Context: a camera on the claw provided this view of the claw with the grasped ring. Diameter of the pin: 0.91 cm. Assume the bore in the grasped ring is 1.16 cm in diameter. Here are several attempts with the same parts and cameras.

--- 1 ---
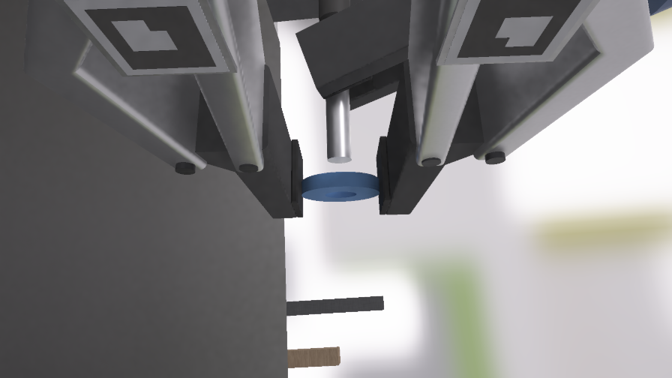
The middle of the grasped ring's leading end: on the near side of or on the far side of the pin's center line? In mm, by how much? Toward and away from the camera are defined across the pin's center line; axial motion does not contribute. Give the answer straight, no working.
1 mm to the far side
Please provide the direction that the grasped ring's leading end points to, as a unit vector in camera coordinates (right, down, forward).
[-0.03, -0.98, 0.21]

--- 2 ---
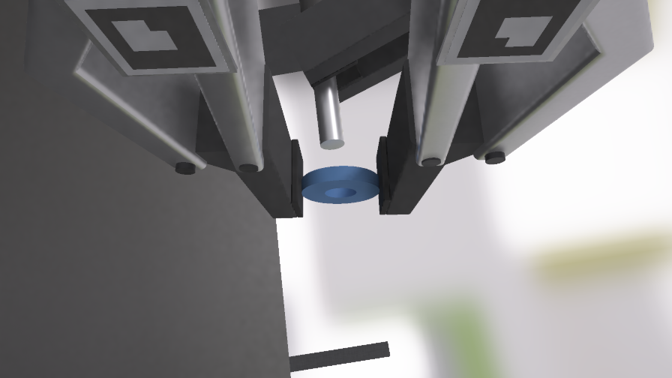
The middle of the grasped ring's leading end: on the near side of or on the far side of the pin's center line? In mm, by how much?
4 mm to the far side
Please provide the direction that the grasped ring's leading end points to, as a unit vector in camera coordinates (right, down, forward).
[-0.03, -0.95, 0.31]

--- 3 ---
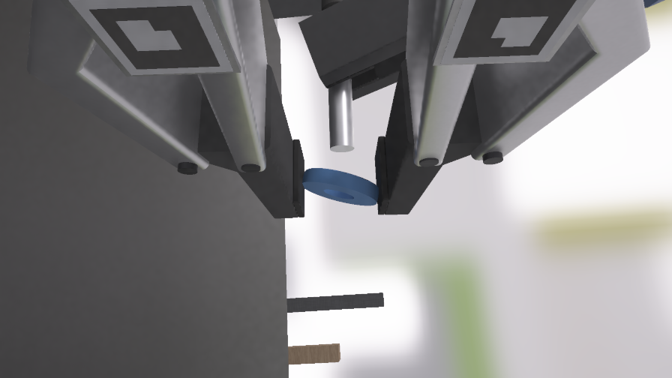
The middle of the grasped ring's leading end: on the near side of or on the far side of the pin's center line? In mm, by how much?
0 mm
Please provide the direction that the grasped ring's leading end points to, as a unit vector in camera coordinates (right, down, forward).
[0.24, -0.95, 0.20]

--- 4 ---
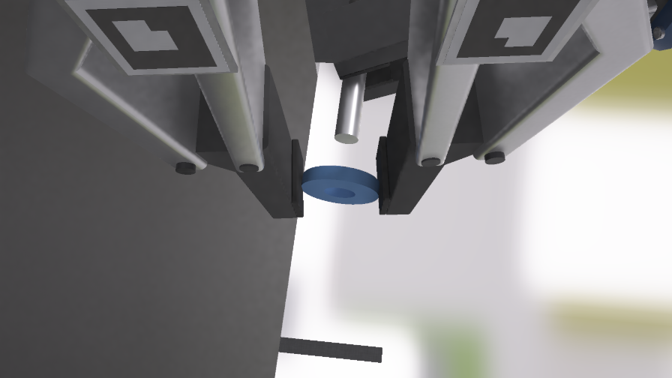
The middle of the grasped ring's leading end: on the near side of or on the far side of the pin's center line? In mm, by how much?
2 mm to the far side
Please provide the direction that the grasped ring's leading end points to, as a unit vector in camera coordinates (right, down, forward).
[0.13, -0.94, 0.30]

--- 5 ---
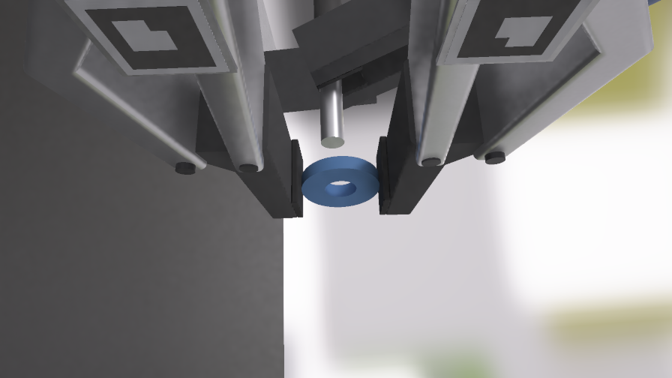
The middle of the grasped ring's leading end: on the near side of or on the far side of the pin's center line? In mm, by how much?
0 mm
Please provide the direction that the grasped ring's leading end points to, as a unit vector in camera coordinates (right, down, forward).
[-0.04, -0.87, 0.50]
